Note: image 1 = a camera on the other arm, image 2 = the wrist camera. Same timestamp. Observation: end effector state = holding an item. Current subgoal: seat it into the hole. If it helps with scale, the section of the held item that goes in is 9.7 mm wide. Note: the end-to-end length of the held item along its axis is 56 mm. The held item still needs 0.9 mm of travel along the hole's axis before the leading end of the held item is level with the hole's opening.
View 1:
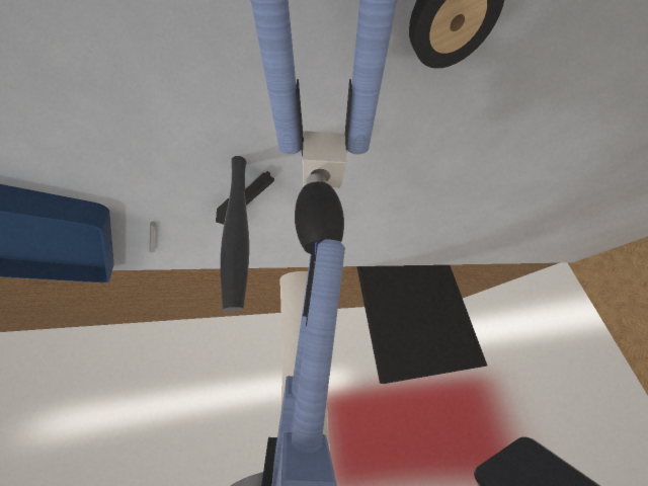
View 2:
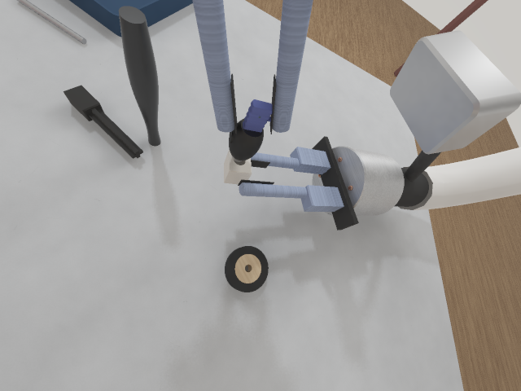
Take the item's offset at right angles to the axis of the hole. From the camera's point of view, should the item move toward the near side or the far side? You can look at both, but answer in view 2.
Toward the near side.
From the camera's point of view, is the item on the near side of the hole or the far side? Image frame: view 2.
The far side.
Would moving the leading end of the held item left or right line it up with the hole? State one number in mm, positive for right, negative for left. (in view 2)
+2.5
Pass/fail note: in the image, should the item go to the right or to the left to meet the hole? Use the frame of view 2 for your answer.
To the right
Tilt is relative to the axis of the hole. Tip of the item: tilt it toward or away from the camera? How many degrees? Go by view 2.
Toward, 5°
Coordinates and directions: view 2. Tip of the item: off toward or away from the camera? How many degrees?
Away, 5°
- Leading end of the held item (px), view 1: (315, 179)
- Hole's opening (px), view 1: (320, 176)
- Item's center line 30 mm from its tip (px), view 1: (320, 233)
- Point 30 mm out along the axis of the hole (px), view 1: (319, 229)
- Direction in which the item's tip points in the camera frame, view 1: [-0.08, -0.90, 0.43]
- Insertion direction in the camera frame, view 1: [0.00, -0.89, 0.45]
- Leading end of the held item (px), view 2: (237, 156)
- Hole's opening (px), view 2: (239, 160)
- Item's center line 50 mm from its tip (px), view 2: (259, 112)
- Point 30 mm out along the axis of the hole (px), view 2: (251, 134)
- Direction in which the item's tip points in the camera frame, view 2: [-0.36, 0.35, 0.87]
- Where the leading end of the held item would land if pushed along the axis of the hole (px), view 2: (237, 157)
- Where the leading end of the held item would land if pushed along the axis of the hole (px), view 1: (315, 178)
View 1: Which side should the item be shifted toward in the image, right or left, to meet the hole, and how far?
Right, 2.1 mm
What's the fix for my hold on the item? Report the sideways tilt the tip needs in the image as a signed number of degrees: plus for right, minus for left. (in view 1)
5°
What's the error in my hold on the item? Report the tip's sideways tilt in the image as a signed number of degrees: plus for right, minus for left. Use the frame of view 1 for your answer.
-5°
